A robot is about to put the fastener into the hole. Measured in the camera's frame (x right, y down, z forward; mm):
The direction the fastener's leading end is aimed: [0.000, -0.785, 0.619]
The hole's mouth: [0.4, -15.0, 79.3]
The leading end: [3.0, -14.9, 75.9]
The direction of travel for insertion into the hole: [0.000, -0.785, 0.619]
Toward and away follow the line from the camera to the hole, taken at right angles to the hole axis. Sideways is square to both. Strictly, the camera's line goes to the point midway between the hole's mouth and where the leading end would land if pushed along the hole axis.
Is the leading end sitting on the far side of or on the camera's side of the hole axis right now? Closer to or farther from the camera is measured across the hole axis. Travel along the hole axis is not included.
camera's side
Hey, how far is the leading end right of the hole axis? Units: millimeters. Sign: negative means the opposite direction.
2.6
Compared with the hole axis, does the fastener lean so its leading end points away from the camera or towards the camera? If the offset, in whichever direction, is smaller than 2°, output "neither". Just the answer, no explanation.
neither
